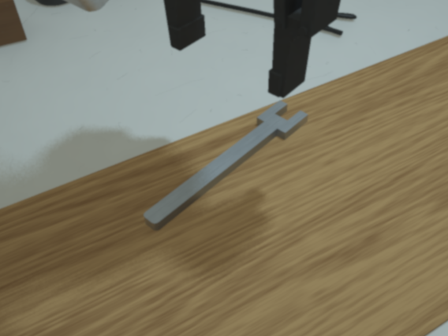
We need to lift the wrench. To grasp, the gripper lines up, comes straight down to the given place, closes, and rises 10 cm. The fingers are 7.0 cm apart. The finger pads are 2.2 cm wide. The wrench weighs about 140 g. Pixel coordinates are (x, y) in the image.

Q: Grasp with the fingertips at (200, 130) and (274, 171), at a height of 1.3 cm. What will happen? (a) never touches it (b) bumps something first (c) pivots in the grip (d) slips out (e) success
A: a
